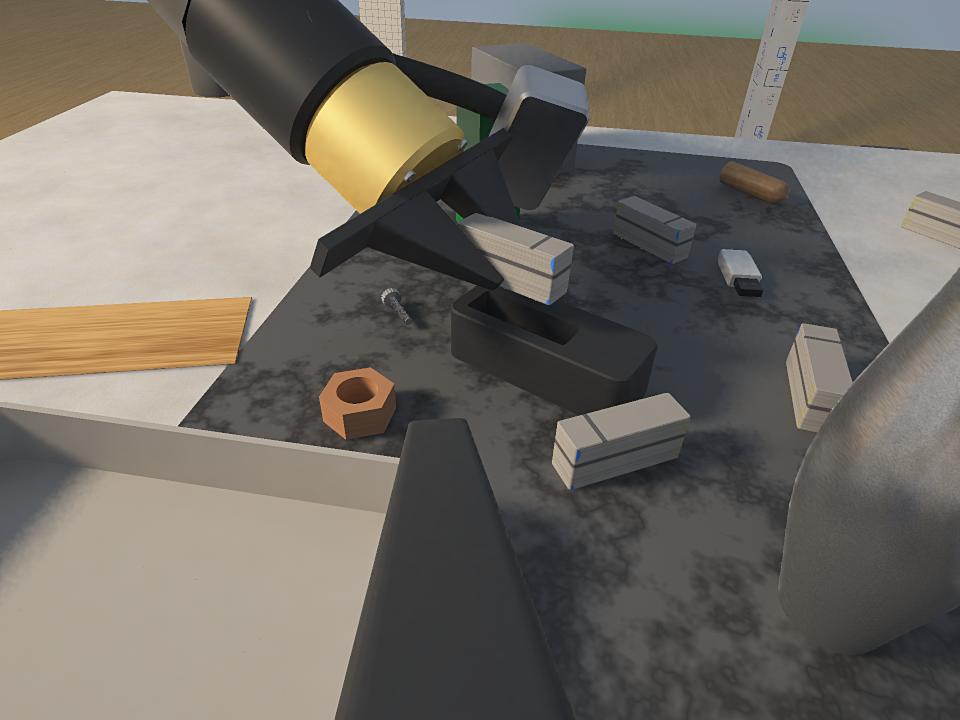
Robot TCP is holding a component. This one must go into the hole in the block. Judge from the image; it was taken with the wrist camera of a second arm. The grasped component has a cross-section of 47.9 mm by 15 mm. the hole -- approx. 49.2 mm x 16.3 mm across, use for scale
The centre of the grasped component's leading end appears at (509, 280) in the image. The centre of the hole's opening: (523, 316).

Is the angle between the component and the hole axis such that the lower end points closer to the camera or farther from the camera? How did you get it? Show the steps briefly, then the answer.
If it were straight, the component would be seen about 59° from end-on
It's seen about 62° from end-on
Its back end leans 62 - 59 = 3° farther from the camera, so its lower end points closer to the camera
So: closer

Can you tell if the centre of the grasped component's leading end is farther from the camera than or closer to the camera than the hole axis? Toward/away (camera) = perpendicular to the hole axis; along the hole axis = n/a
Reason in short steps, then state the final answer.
Lower end at (509, 280), hole at (523, 316)
Gap along the axis ≈ 14.6 mm
Pushed straight in, it lands at (507, 309)
Its miss has a component of 6.1 px farther from the camera
Scale that way ≈ 1.27 px/mm
Offset = 6.1 / 1.27 = 4.8 mm
So: farther

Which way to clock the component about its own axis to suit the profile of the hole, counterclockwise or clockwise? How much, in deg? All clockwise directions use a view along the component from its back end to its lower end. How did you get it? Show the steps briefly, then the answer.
Across its lower end, its midline runs from (464, 263) to (558, 299)
Matched to the hole, that would run from (464, 263) to (558, 299)
So it's rolled about 0°
So: 0°

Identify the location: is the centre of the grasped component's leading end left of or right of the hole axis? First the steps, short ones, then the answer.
Lower end at (509, 280), hole at (523, 316)
Gap along the axis ≈ 14.6 mm
Pushed straight in, it lands at (507, 309)
Its miss has a component of 15.9 px left
Scale that way ≈ 2.3 px/mm
Offset = 15.9 / 2.3 = 6.9 mm
So: left

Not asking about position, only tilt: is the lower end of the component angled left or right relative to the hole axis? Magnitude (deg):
left, 1°
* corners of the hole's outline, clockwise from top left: (466, 305), (487, 290), (582, 327), (563, 346)
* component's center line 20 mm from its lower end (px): (513, 236)
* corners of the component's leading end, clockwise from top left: (454, 269), (474, 257), (567, 292), (549, 306)
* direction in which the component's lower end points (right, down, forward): [-0.06, 0.81, 0.58]
